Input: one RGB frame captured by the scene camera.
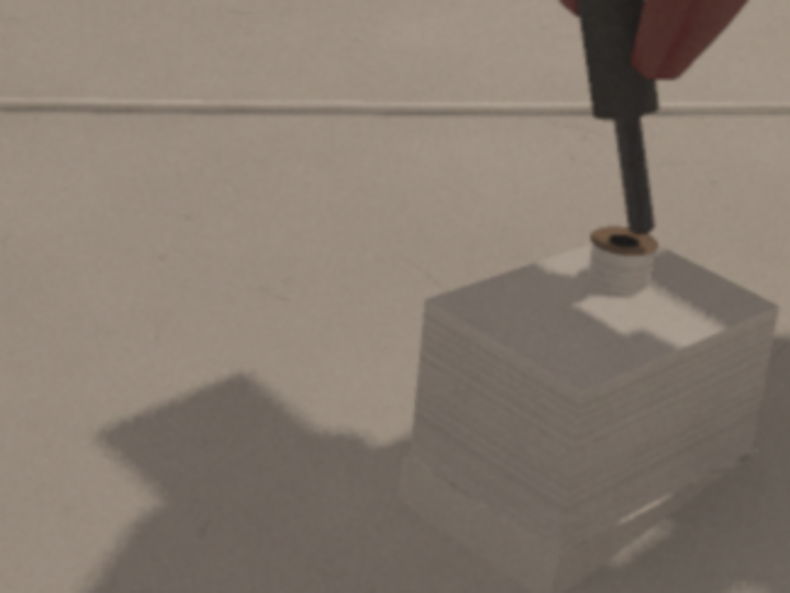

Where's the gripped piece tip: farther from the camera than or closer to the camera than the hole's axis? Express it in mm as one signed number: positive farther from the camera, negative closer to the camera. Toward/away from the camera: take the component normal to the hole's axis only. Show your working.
Leading end at x=642, y=231, hole at x=624, y=241
Gap along the axis ≈ 2.7 mm
Pushed straight in, it lands at x=639, y=248
Its miss has a component of 5.0 px closer to the camera
Scale that way ≈ 2.87 px/mm
Offset = 5.0 / 2.87 = 1.7 mm
So: -1.7
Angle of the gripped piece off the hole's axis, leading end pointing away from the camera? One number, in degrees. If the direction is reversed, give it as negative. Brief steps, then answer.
If it were straight, the gripped piece would be seen about 66° from end-on
It's seen about 72° from end-on
Its back end leans 72 - 66 = 6° farther from the camera, so its leading end points closer to the camera
So: -6
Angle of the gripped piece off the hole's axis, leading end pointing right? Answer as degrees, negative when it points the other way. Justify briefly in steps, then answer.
Leading end at x=642, y=231
30 mm back along its center line: x=615, y=28
If it were straight, that would be at x=672, y=34
The difference has a component of 58.4 px left
At about 7.28 px/mm, that's 58.4 / 7.28 = 8.0 mm
Its back end leans asin(8.0 / 30) = 15° that way, so its leading end points right
So: 15
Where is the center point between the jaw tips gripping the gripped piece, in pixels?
x=611, y=40
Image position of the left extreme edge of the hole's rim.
x=608, y=238
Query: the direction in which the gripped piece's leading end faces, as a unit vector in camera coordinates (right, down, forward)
[0.10, 0.95, 0.30]
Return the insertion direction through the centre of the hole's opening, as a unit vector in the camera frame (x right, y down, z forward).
[-0.17, 0.91, 0.38]
